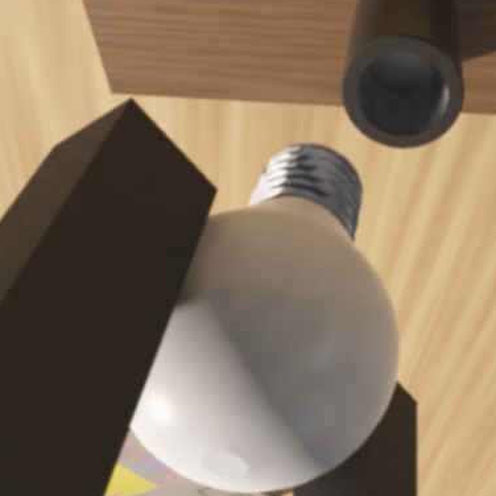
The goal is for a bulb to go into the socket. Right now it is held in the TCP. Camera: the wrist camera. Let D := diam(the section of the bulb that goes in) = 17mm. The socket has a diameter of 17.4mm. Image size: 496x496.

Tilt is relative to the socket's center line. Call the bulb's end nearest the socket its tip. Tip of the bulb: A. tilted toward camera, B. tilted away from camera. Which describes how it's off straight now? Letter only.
B
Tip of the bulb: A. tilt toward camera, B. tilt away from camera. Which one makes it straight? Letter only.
A
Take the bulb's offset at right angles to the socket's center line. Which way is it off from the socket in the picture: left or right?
Left
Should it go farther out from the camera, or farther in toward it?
Farther in toward the camera, 4.3 mm.
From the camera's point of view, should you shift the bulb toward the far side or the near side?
The near side
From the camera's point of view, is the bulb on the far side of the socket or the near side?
The far side
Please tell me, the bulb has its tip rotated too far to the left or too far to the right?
Too far to the right.
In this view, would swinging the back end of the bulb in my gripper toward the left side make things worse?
Yes
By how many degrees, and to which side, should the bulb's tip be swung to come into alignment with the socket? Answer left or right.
3 degrees, left
